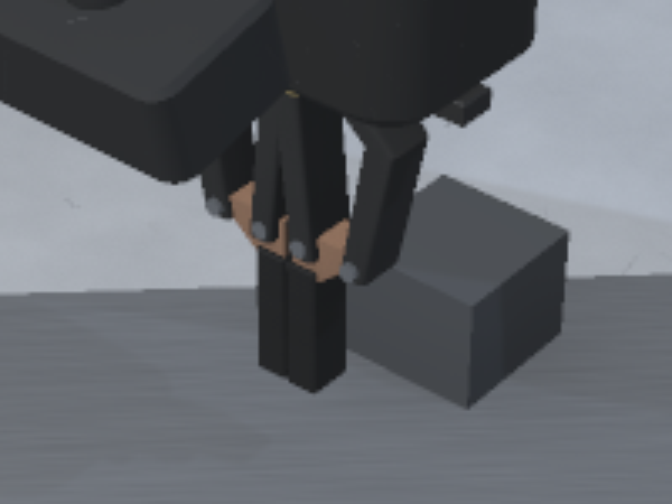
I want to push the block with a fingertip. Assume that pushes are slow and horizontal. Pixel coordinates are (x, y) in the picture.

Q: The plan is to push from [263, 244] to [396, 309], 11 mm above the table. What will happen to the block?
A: It slides, and turns counterclockwise by about 15° (seen from above).
